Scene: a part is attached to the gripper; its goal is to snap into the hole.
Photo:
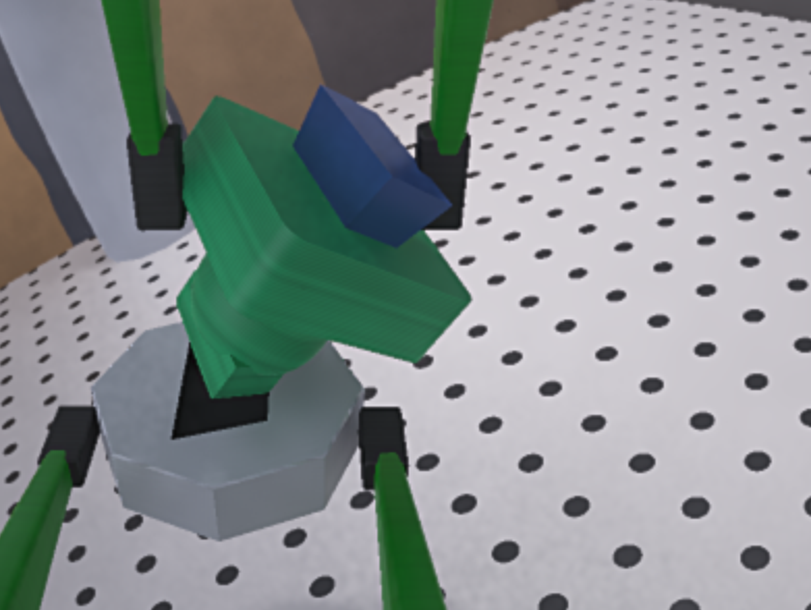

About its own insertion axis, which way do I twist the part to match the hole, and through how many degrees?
Clockwise, through 24 degrees.
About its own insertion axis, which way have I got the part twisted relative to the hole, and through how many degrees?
Counterclockwise, through 24 degrees.
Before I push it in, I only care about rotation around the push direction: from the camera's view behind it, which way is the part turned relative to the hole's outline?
Counterclockwise
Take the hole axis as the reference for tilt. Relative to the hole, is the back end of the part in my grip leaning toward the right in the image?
Yes
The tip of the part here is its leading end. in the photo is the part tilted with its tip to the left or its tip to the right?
left
